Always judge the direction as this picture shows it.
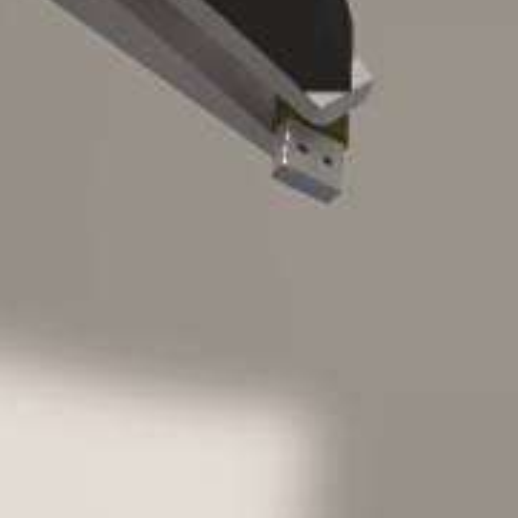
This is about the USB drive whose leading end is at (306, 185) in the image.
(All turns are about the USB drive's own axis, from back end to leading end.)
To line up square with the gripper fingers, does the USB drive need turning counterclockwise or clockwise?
counterclockwise
